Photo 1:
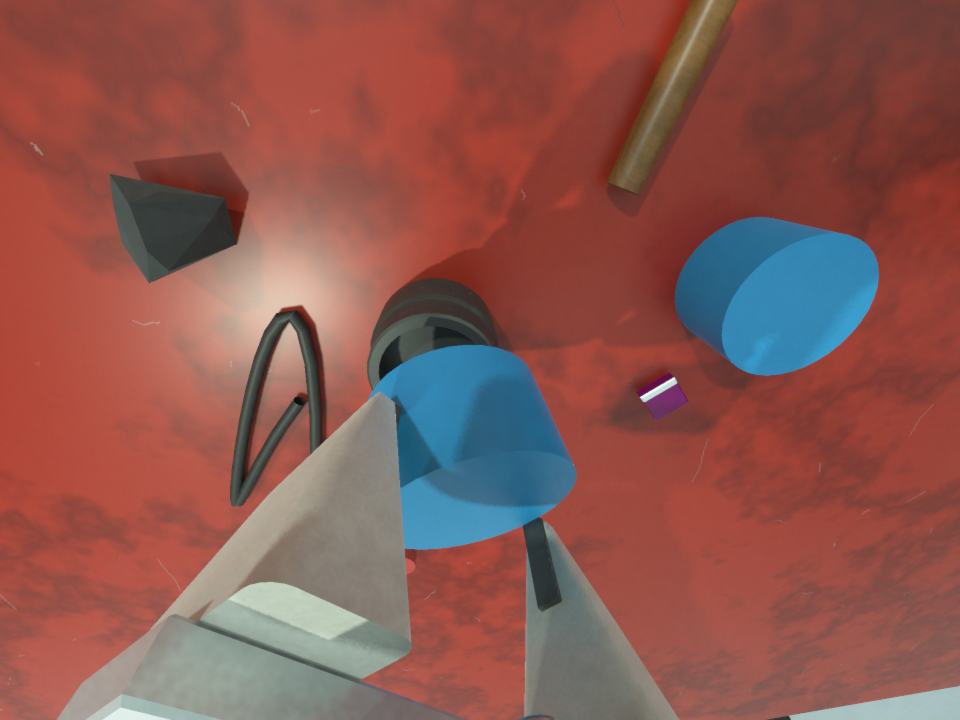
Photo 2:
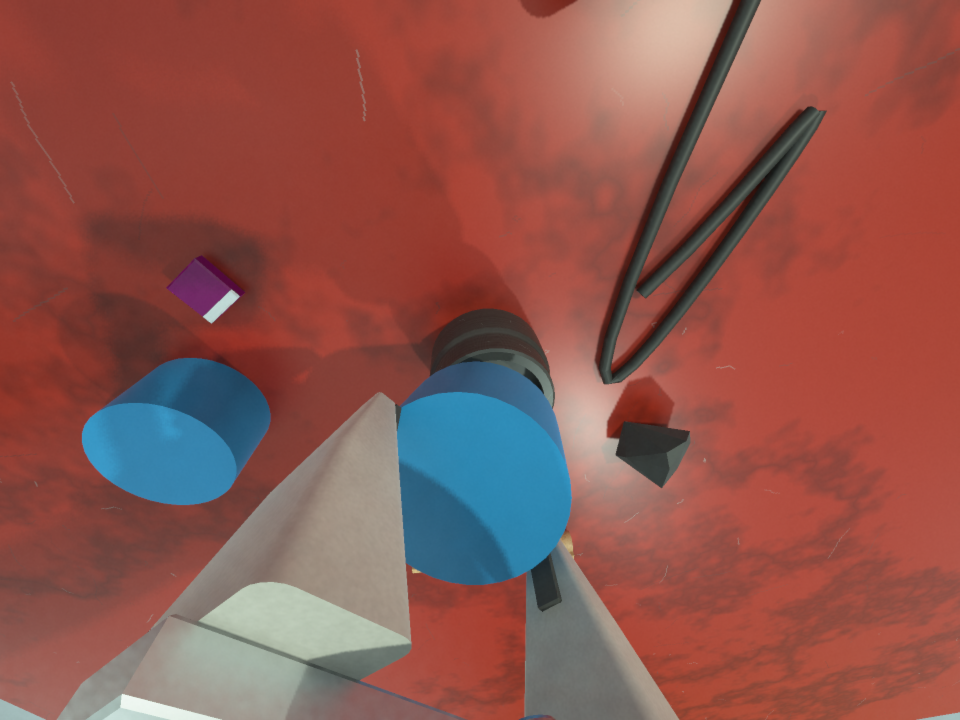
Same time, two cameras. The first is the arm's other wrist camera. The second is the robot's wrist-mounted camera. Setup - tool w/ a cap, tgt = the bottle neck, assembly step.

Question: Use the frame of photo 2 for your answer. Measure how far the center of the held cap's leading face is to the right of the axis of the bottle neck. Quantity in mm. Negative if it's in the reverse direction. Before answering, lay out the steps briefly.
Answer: Leading end at x=478, y=438, bottle neck at x=494, y=404
Gap along the axis ≈ 17.9 mm
Pushed straight on, it lands at x=475, y=405
Its miss has a component of 18.4 px left
Scale that way ≈ 2.75 px/mm
Offset = 18.4 / 2.75 = 6.7 mm
Answer: -6.7
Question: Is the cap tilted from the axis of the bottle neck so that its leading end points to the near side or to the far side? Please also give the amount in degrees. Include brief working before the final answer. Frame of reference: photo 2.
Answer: Leading end at x=478, y=438
30 mm back along its center line: x=463, y=490
If it were straight, that would be at x=486, y=519
The difference has a component of 25.5 px to the near side
At about 2.74 px/mm, that's 25.5 / 2.74 = 9.3 mm
Its tail end leans asin(9.3 / 30) = 18° that way, so its leading end points to the far side
Answer: 18 degrees to the far side
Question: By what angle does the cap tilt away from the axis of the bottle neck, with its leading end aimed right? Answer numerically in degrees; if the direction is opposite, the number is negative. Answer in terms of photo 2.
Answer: 8
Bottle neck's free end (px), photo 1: x=433, y=375
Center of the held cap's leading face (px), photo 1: x=453, y=405
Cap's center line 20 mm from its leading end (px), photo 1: x=468, y=464
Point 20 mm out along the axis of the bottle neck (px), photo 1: x=431, y=411
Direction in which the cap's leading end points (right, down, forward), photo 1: [-0.24, -0.71, 0.66]
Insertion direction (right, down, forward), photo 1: [-0.07, -0.49, 0.87]
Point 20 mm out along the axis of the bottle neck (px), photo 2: x=500, y=441
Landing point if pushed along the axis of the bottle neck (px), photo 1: x=453, y=374
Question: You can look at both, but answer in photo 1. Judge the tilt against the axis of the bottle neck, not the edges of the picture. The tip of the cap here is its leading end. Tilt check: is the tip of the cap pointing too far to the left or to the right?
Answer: left
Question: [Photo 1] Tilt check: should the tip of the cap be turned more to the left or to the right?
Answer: right
